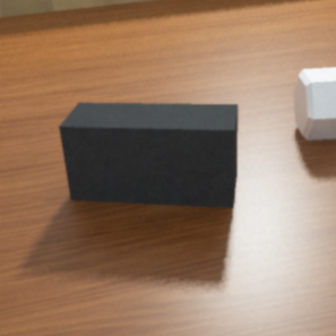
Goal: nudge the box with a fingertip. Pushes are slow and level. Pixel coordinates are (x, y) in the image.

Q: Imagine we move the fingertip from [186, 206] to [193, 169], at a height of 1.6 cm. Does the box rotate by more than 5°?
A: Yes.
